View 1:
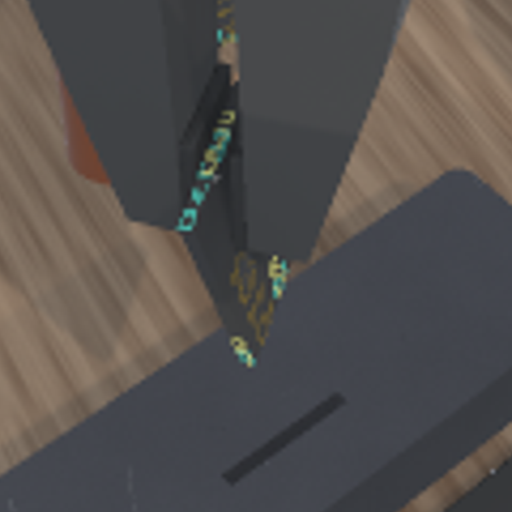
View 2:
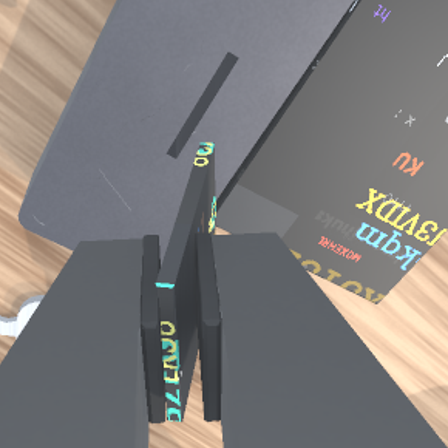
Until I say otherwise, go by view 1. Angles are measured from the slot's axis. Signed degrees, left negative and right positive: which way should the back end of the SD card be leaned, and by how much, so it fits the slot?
+13°
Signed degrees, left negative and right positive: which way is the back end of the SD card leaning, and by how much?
-13°
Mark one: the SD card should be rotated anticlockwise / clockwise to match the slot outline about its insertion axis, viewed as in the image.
clockwise
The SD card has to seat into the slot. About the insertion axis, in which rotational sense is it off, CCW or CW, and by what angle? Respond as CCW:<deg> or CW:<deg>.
CCW:32
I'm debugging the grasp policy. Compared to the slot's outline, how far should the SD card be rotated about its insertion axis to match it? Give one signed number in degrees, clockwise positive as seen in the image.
32°
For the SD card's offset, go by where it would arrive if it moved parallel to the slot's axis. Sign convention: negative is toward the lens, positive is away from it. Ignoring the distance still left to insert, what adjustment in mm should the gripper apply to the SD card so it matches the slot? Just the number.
1.1
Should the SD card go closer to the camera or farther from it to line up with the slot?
Farther
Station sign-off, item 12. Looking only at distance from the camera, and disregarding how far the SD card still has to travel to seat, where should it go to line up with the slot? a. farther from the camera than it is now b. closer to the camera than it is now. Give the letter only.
a
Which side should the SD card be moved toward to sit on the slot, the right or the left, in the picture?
right
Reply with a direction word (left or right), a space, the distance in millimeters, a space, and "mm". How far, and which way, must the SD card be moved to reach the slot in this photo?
right 1.3 mm
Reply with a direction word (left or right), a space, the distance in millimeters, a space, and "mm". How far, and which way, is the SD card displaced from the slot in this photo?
left 1.3 mm
